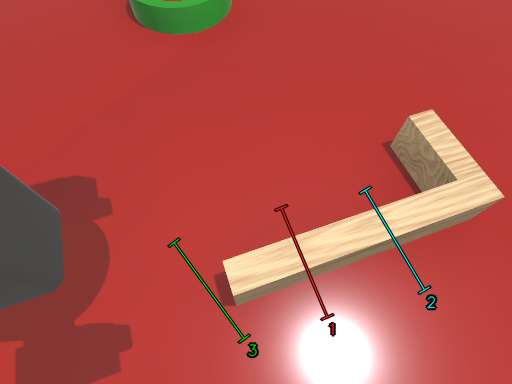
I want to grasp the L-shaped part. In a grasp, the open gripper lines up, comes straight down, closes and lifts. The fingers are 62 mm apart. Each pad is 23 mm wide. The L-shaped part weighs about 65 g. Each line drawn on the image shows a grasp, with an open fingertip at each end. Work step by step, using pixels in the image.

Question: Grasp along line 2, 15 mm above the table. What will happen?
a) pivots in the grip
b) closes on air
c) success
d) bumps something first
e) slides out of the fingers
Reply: Open fingertips: (365, 190) and (424, 290)
Way in: clear.
The fingers overlap it by 15 mm from their tips.
Width at the pads: 16 mm
Once gripped, the pads press on it head-on.
Weight: about 65 g
Center of mass: (380, 215), 8 mm horizontally from the middle of where it's gripped
The pads can hold that.
Answer: c
